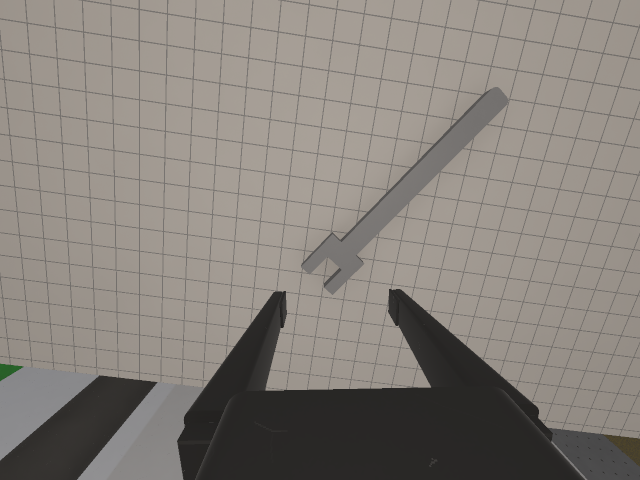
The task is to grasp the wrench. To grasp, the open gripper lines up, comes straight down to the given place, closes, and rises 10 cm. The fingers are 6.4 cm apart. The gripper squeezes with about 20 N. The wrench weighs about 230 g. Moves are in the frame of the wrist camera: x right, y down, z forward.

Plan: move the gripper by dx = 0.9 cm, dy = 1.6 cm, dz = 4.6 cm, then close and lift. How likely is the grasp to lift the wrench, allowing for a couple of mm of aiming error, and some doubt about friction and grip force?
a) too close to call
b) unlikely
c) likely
b

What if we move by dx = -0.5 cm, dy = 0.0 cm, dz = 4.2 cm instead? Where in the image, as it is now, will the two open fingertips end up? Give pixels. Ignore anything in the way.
(287, 289) and (368, 288)

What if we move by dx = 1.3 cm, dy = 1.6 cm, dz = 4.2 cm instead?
(309, 310) and (390, 308)
